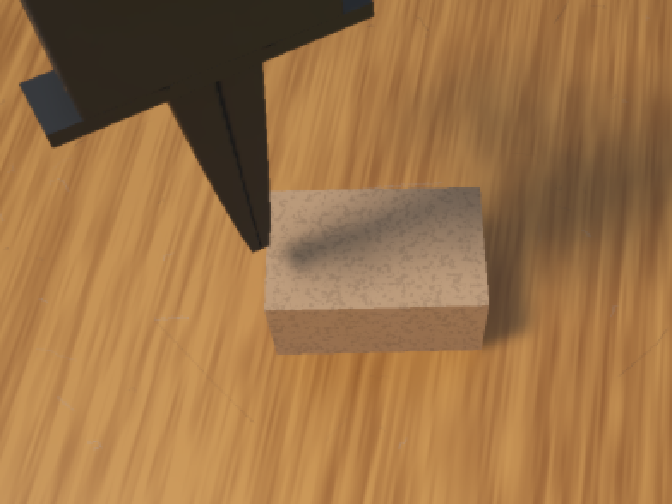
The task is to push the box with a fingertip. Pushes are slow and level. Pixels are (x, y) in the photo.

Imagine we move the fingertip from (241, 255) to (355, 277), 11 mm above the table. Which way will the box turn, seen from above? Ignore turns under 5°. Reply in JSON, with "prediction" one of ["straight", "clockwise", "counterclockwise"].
{"prediction": "straight"}
